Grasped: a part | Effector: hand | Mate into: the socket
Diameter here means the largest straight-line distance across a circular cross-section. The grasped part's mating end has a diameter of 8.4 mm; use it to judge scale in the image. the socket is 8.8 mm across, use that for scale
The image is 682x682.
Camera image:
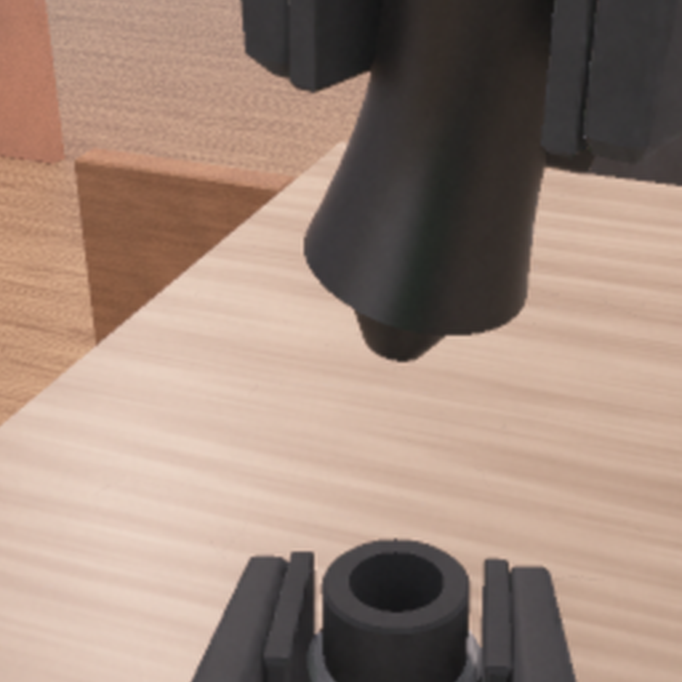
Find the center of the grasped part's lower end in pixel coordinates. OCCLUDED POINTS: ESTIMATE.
(394, 341)
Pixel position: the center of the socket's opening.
(396, 581)
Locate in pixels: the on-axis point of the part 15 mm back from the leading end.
(440, 181)
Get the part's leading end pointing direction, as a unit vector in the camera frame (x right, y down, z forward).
[-0.23, 0.75, 0.61]
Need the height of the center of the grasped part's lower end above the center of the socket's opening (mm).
25.9
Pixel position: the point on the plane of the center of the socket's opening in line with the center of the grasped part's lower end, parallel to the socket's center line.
(390, 595)
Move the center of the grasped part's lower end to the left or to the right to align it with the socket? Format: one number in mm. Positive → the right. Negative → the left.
0.5
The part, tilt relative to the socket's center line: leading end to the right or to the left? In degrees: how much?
12 degrees left
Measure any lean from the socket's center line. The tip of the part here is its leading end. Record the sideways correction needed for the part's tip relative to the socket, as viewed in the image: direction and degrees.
Right, 12°
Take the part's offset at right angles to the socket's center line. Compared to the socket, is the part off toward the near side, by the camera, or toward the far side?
Toward the near side, 2.0 mm.
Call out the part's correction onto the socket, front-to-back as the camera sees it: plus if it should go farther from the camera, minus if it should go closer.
+2.0 mm
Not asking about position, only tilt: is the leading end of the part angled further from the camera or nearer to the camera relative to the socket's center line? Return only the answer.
Further
